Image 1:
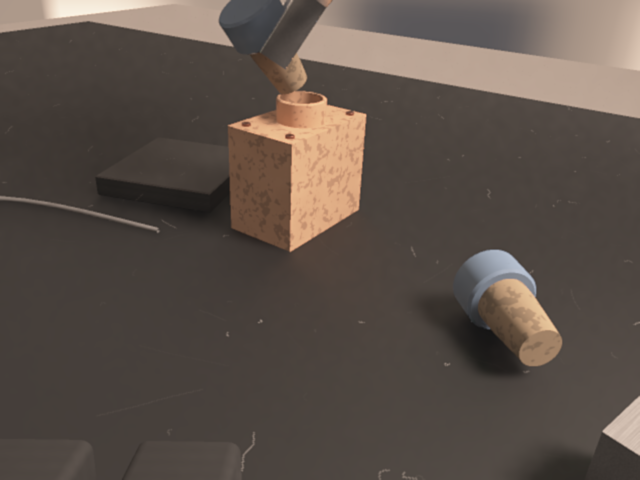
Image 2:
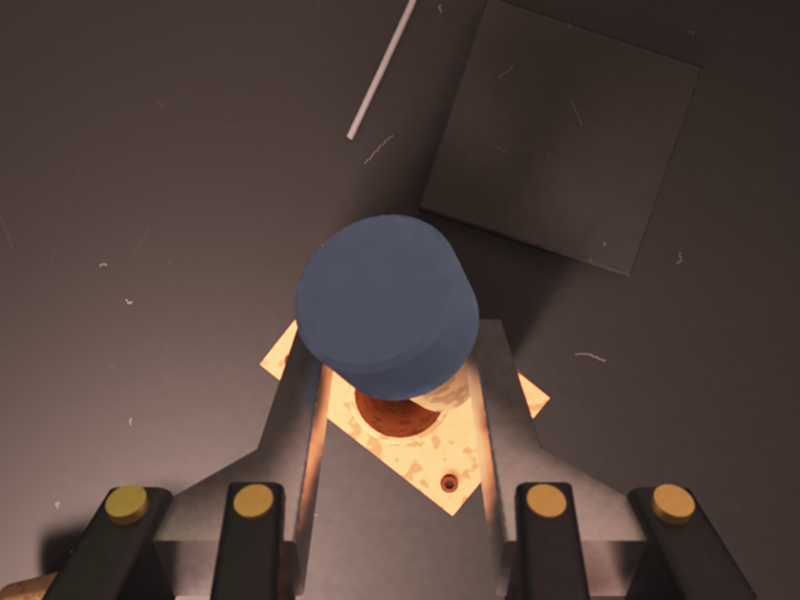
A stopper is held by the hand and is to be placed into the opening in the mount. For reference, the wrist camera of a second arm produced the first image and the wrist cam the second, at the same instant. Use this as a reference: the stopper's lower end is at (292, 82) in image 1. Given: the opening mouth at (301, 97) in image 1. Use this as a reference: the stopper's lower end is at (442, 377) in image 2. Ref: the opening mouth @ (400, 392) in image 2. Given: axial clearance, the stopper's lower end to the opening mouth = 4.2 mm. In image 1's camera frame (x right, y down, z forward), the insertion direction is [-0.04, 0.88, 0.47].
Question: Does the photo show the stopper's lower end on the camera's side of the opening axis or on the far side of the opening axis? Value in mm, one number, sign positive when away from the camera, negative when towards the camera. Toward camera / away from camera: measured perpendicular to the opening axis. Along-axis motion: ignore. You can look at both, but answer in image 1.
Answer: +8.5

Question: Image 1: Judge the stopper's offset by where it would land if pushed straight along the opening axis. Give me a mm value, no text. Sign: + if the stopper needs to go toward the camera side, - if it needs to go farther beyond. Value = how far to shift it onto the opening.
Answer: 8.5

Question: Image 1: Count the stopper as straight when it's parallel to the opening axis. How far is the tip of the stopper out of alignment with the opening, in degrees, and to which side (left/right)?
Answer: 28.0 degrees, right

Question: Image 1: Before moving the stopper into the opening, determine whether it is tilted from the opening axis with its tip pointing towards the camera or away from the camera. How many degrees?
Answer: 21.3 degrees away
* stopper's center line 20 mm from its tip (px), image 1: (270, 47)
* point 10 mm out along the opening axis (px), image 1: (302, 74)
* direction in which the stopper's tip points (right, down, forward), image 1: [0.42, 0.58, 0.70]
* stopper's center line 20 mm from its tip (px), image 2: (414, 340)
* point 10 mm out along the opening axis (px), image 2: (400, 403)
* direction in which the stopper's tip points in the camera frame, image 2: [0.31, 0.43, 0.85]
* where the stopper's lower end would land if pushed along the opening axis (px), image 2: (441, 373)
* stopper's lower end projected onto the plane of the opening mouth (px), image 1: (292, 92)

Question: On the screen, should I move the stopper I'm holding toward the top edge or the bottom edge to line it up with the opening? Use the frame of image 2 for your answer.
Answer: bottom
